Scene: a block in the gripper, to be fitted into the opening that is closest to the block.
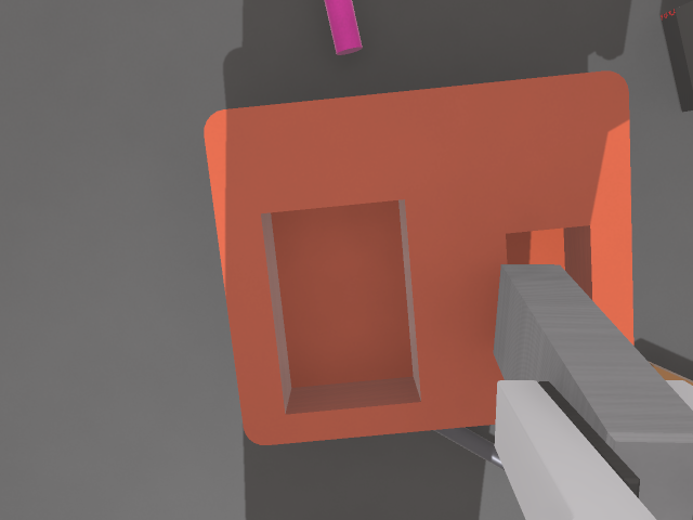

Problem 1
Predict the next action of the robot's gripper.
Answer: Swing the block's back end 2° to the right and 10° toward the top of the picture, pivoting on its tip. Turn it 6° anticlockwise, as seen from its back end. Shift the block 7.8 mm to the right and 4.2 mm toward the top of the picture. Then slide it straight in.
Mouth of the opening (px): (550, 290)
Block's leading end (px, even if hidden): (524, 308)
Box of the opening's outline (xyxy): [505, 225, 593, 353]
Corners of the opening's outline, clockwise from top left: (505, 233), (590, 225), (593, 345), (512, 353)
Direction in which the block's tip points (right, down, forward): [0.04, -0.33, 0.94]
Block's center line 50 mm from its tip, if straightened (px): (606, 375)
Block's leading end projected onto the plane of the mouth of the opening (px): (520, 305)
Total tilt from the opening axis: 10°
